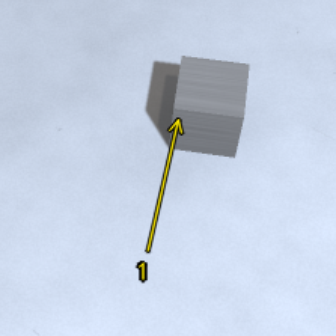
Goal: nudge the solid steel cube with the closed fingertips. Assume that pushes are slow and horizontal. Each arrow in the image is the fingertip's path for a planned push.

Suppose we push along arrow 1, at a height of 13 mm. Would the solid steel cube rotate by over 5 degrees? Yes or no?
Yes
